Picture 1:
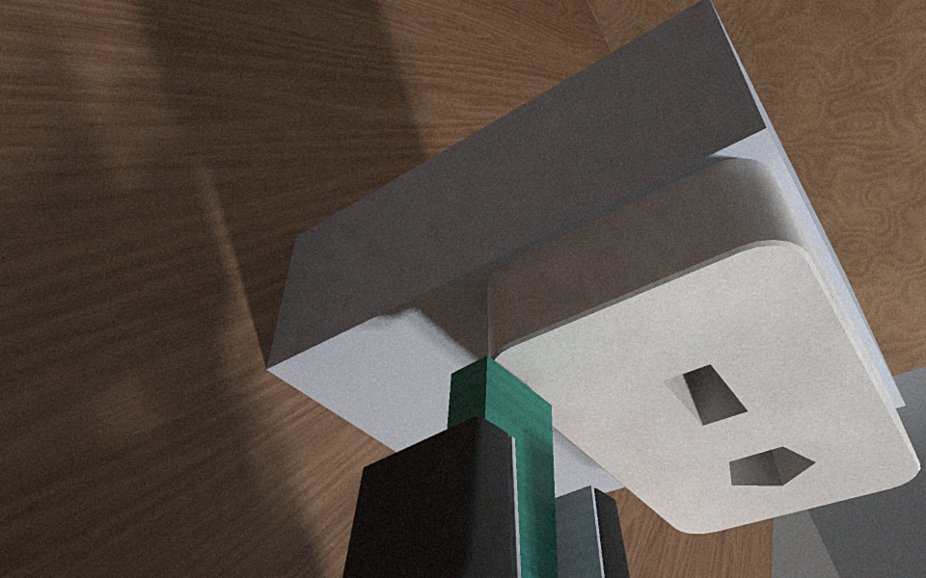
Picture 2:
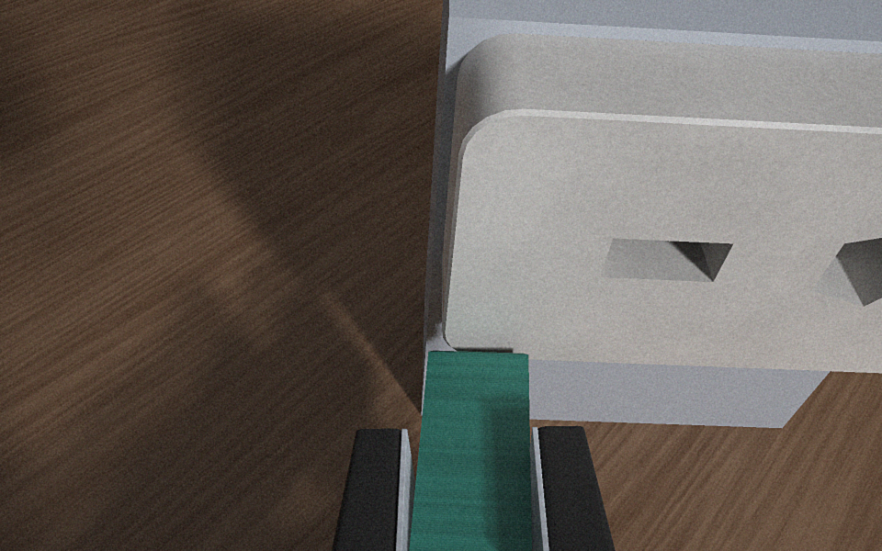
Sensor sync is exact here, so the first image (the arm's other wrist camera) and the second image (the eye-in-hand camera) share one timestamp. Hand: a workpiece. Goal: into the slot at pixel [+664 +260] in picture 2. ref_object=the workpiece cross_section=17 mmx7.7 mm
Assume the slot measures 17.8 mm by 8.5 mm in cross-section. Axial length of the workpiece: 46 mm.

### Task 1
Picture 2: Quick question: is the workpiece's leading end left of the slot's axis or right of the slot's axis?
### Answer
left
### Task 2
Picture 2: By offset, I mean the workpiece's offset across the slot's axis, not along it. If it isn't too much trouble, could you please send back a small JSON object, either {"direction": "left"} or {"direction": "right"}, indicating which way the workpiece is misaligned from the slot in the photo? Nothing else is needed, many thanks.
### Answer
{"direction": "left"}
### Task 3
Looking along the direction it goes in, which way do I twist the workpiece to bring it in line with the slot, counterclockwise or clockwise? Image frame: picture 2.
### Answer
Twist it 5.6° clockwise.
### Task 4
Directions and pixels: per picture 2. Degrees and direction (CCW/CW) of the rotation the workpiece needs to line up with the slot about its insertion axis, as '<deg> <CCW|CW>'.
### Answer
5.6 CW
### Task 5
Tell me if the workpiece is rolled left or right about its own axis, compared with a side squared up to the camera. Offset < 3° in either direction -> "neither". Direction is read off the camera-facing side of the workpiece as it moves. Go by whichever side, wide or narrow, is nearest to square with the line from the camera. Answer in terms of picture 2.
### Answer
neither
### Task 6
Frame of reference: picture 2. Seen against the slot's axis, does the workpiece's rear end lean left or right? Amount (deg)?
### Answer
left, 3.5°
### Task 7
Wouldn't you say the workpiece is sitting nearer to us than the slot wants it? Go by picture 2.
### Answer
No
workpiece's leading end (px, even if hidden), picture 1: [502, 385]
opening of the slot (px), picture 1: [706, 396]
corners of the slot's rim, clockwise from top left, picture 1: [662, 381], [710, 364], [748, 411], [702, 425]
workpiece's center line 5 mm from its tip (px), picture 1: [501, 410]
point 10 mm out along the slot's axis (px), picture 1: [719, 447]
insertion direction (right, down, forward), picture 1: [0.01, -0.75, 0.66]
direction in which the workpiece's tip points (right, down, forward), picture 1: [0.05, -0.72, 0.69]
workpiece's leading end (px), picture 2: [478, 361]
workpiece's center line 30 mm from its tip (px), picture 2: [471, 532]
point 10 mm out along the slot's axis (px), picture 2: [679, 313]
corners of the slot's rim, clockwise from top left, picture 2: [612, 238], [733, 243], [713, 282], [599, 277]
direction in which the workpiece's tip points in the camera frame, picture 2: [0.07, -0.75, 0.65]
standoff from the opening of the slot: 1.7 mm
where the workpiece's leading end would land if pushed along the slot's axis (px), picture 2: [478, 353]
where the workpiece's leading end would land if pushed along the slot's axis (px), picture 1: [502, 377]
